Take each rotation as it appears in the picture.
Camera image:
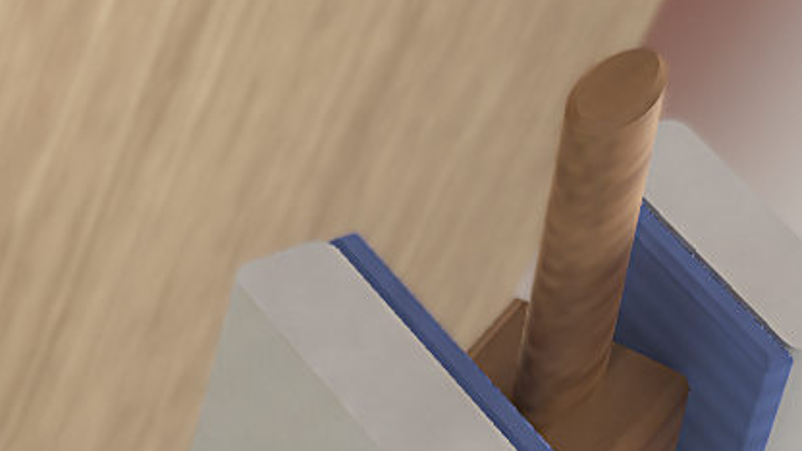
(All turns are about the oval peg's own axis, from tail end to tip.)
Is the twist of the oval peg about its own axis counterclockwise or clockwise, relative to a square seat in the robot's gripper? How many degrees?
25° counterclockwise
